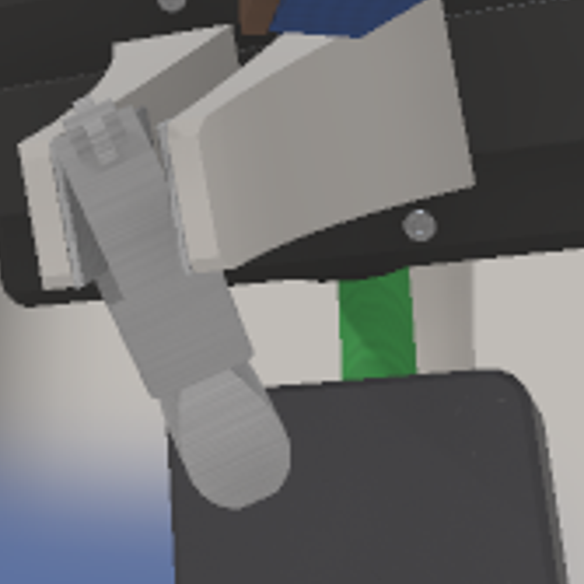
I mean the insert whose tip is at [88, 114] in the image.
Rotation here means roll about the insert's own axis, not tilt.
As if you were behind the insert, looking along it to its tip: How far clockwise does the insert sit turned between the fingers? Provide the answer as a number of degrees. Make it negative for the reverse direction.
24
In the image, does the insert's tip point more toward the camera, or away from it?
toward
